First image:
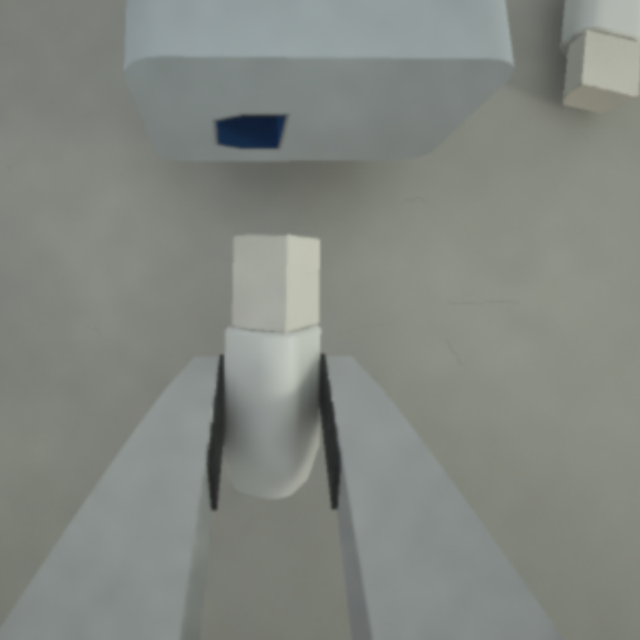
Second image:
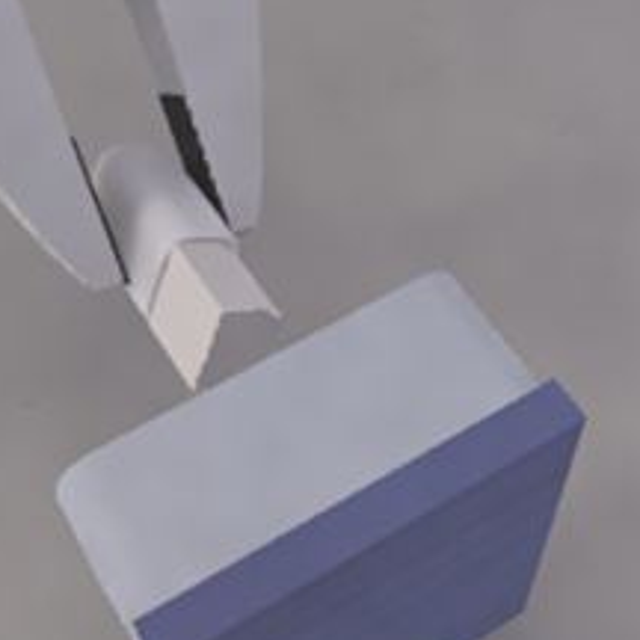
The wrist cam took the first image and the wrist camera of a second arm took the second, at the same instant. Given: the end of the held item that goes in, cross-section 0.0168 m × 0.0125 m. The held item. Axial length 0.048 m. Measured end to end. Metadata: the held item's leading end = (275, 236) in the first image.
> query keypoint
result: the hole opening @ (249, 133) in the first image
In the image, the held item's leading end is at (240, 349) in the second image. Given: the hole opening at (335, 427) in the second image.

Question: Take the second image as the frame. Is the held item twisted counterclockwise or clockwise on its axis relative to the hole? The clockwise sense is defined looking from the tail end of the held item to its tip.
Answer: counterclockwise

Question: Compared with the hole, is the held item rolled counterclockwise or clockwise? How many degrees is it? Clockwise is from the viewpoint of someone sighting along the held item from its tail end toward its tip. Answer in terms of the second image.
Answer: 30 deg counterclockwise

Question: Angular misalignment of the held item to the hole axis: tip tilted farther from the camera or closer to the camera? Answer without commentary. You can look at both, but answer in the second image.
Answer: closer

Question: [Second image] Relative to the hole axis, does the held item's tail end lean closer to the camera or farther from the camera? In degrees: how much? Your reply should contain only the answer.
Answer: 9 deg farther
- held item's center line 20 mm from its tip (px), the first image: (274, 337)
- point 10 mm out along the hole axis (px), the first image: (250, 179)
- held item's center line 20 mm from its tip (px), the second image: (187, 274)
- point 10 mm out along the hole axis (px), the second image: (302, 381)
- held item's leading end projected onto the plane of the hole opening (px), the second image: (309, 447)
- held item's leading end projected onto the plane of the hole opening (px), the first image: (272, 136)

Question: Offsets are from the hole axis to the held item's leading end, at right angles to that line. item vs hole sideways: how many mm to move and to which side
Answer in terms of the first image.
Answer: 4.7 mm, left
